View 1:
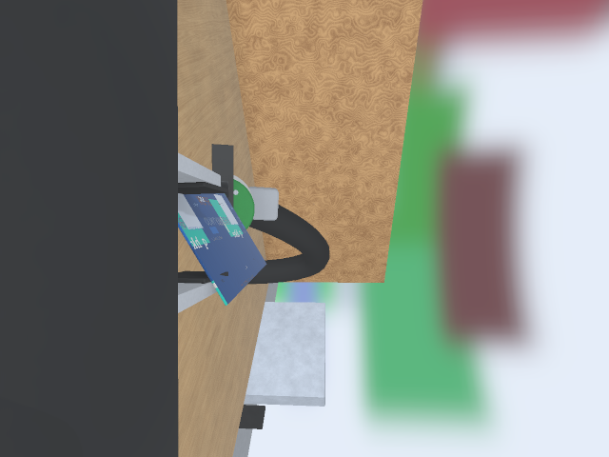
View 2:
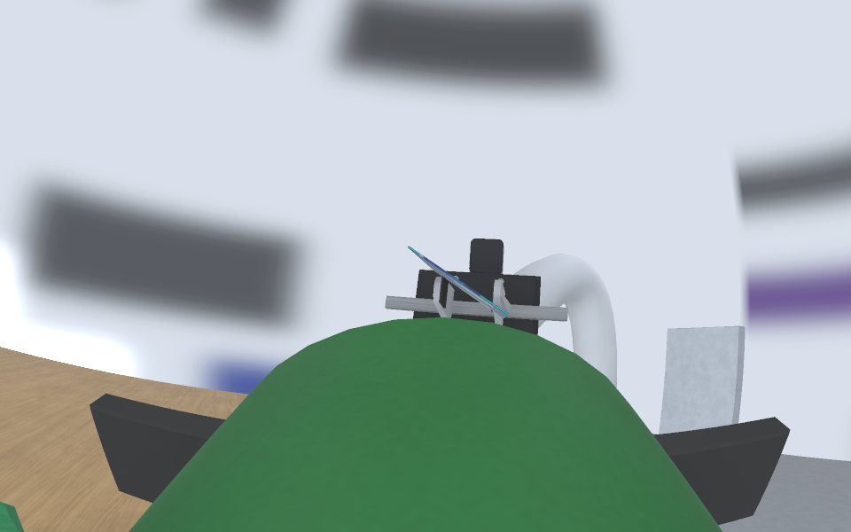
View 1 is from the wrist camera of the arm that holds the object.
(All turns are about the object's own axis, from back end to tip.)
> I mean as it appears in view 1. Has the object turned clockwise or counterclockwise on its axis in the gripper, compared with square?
Counterclockwise

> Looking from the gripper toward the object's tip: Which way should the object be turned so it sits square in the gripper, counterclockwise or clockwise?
Clockwise

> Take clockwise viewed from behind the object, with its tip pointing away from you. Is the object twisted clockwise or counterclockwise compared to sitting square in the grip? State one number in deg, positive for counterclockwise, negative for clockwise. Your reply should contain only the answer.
30
